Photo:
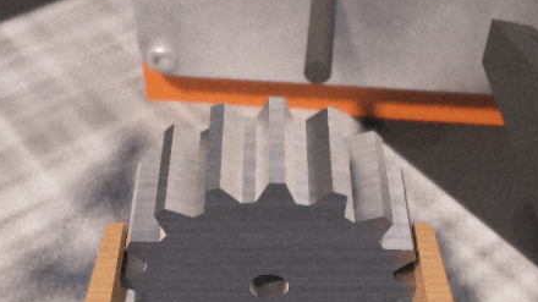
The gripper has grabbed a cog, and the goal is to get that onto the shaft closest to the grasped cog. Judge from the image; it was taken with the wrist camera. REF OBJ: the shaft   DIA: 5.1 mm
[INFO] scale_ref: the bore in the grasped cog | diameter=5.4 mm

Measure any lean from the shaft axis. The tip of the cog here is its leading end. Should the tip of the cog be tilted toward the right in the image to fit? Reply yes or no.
yes
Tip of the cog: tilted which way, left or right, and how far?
5° to the left
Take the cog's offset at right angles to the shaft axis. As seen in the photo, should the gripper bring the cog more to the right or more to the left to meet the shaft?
It should bring it more to the right.
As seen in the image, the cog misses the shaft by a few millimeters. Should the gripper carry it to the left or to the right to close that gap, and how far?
To the right, 6 mm
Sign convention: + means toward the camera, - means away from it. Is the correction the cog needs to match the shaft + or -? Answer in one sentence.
The correction is -.
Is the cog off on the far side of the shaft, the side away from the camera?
No
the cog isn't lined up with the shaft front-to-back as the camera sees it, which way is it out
forward, toward the camera
